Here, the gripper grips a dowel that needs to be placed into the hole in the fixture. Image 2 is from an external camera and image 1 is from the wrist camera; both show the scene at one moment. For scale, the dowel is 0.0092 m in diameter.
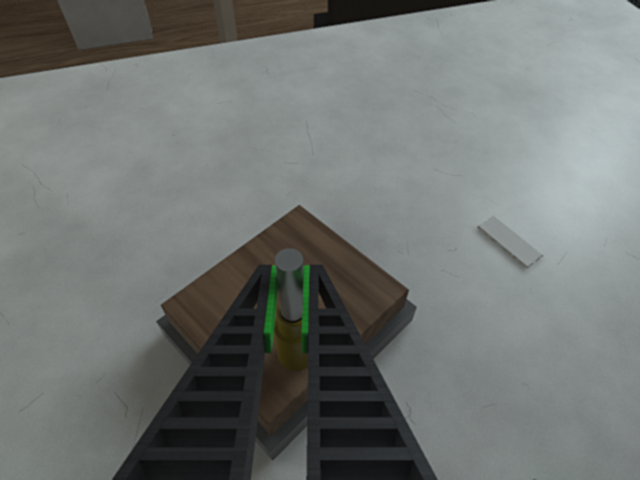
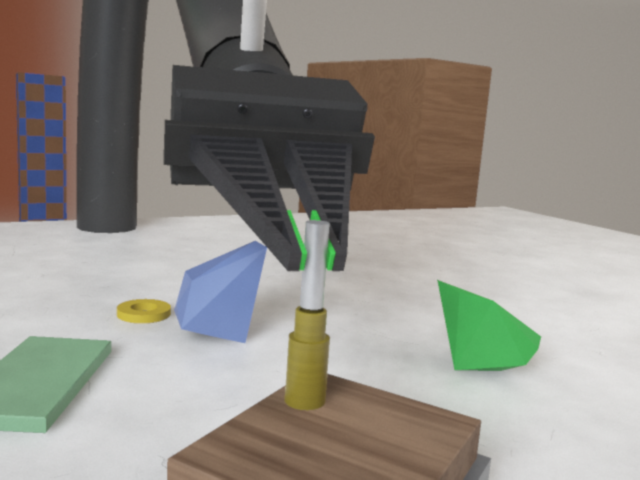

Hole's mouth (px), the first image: (293, 311)
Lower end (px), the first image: (292, 309)
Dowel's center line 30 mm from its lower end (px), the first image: (289, 265)
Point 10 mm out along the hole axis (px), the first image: (291, 298)
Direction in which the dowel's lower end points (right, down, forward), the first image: [0.00, 0.60, 0.80]
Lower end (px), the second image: (311, 305)
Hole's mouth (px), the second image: (311, 309)
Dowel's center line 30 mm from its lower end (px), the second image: (316, 231)
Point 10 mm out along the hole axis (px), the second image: (313, 285)
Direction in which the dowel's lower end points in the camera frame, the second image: [-0.07, 0.98, 0.19]
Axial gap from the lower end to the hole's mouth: 1.5 mm
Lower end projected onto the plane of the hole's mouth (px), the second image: (311, 309)
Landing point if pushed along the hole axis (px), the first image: (292, 311)

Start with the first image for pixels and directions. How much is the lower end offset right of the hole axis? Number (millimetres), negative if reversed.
0.0

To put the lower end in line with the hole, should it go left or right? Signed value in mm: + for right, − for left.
0.0
